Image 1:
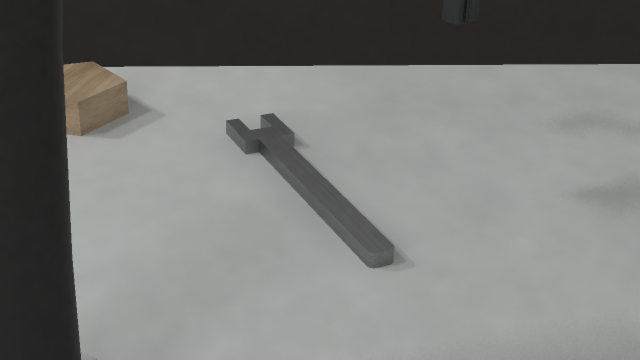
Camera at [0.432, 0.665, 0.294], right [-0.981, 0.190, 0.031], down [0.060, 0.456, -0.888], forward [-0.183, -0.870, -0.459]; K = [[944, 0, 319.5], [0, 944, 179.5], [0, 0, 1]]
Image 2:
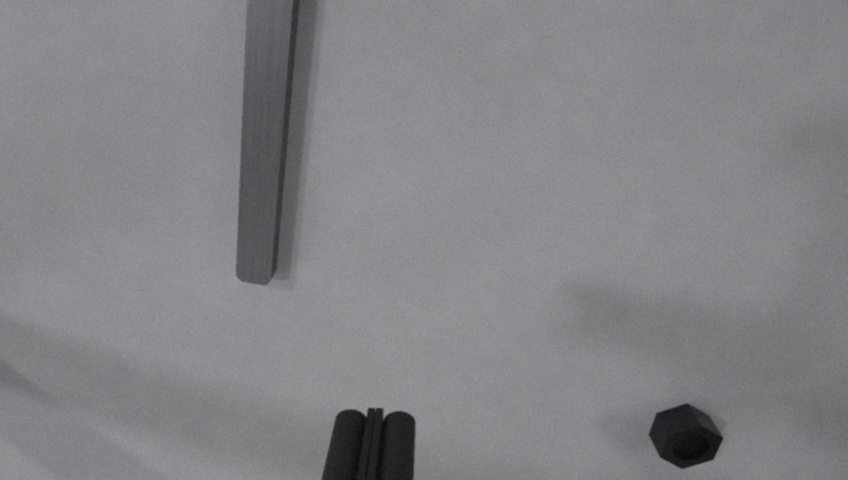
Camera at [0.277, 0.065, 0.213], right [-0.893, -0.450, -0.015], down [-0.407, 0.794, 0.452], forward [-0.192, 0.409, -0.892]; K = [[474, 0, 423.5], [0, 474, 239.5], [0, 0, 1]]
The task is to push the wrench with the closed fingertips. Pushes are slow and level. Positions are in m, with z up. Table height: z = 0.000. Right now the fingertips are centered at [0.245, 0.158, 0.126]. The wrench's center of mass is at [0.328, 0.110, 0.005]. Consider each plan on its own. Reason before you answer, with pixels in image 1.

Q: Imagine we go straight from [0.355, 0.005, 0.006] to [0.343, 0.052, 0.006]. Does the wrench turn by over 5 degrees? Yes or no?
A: Center of mass: [301, 175]
Path: [242, 115] to [267, 140]
The line of the push goes through the center of mass.
That leaves almost no lever to turn it.
Answer: No

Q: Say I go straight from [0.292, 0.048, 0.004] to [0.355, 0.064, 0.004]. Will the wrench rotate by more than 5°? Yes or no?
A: Center of mass: [301, 175]
Path: [335, 135] to [253, 150]
Looking along the push, its line passes 0.051 m right of the center of mass.
Pushing on the right turns it counterclockwise.
Answer: Yes

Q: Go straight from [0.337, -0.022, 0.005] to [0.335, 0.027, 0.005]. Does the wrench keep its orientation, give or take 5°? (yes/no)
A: Center of mass: [301, 175]
Path: [261, 102] to [273, 127]
Looking along the push, its line passes 0.003 m right of the center of mass.
That leaves almost no lever to turn it.
Answer: yes

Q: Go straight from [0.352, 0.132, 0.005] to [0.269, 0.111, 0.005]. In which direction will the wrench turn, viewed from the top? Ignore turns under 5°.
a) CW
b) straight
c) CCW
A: Center of mass: [301, 175]
Path: [271, 193] to [386, 171]
Looking along the push, its line passes 0.016 m right of the center of mass.
Pushing on the right turns it counterclockwise.
Answer: c

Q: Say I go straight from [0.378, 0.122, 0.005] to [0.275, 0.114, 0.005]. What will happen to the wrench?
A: Center of mass: [301, 175]
Path: [229, 189] to [379, 174]
Looking along the push, its line passes 0.008 m right of the center of mass.
Pushing on the right turns it counterclockwise.
Answer: It slides, and turns counterclockwise by about 25° (seen from above).
